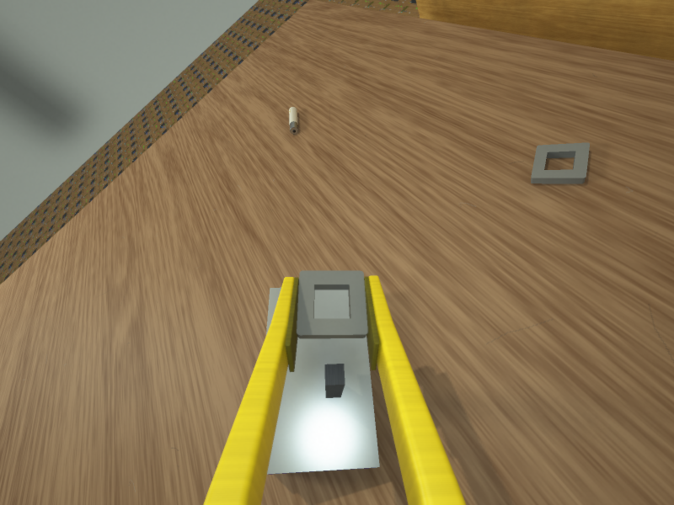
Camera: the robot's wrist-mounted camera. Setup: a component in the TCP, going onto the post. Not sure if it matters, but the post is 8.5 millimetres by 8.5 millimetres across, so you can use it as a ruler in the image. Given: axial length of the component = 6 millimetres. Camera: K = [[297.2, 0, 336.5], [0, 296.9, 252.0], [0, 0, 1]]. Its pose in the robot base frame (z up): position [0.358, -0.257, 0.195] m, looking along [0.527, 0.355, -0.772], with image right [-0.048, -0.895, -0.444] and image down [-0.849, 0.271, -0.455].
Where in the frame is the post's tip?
(334, 374)
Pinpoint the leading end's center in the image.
(331, 305)
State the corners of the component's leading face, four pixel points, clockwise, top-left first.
(300, 276), (361, 276), (366, 338), (297, 339)
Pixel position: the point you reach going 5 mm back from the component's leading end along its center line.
(332, 301)
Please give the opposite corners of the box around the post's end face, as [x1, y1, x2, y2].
[324, 363, 345, 385]
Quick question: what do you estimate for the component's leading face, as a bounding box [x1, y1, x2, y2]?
[297, 276, 366, 339]
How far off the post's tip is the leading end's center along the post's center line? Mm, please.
Hard to tell when looking along the axis: roughly 5 to 20 mm. A side view would settle it.
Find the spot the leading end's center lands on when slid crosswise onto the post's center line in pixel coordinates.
(335, 368)
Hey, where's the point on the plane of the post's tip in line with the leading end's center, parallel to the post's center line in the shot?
(331, 315)
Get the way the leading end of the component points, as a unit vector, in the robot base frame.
[0.03, 0.48, -0.88]
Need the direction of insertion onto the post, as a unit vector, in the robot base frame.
[0.00, 0.47, -0.88]
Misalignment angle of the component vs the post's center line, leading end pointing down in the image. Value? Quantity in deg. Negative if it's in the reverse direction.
-2
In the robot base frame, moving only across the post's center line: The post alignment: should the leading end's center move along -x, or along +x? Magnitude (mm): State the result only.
-x, 26.2 mm
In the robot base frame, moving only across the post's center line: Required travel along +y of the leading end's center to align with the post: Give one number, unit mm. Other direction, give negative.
-0.4
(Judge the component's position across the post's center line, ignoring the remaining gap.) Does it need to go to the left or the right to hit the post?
right
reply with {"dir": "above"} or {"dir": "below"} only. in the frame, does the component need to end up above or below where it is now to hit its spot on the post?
{"dir": "below"}
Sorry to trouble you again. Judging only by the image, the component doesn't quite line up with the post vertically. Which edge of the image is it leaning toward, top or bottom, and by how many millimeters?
Top, 26.2 mm
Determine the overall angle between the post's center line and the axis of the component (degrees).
2 degrees
